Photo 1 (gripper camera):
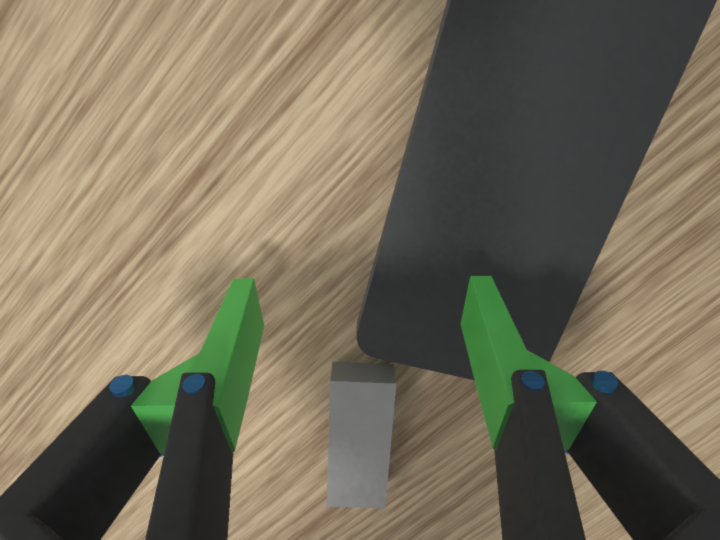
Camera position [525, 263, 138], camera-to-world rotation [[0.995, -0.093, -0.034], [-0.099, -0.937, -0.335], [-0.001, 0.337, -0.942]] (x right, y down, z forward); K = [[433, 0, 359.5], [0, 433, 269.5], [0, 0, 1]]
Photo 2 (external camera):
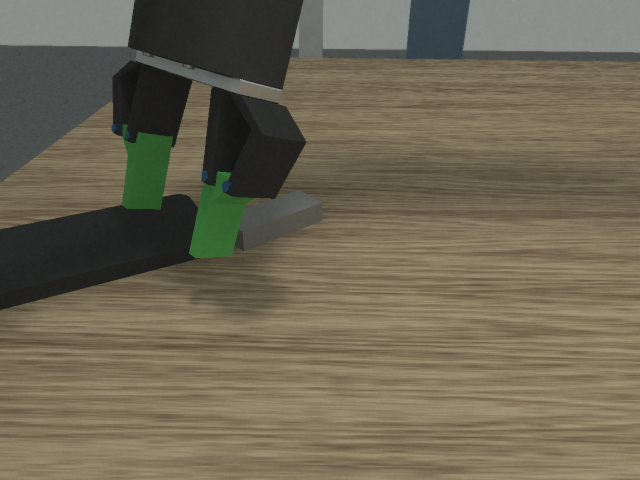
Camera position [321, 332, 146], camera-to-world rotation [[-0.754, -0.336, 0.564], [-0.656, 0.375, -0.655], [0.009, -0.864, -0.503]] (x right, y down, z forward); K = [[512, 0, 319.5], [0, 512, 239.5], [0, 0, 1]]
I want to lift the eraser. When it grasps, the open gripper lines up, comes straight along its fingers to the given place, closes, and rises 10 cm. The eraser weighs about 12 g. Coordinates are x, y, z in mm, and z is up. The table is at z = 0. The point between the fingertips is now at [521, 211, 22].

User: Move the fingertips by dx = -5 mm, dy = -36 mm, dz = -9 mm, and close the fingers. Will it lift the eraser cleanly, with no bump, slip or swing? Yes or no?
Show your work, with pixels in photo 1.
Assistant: Open fingertips: [269, 391] and [445, 389]
Their height above the table: 13 mm
Way in: clear.
The fingers overlap it by 2 mm from their tips.
Width at the pads: 22 mm
Once gripped, the pads press on it head-on.
Weight: about 12 g
Center of mass: [359, 436]
The pads can hold that.
Answer: Yes

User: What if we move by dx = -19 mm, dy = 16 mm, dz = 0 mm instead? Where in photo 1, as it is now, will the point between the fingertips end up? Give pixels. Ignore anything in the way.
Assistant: [287, 257]
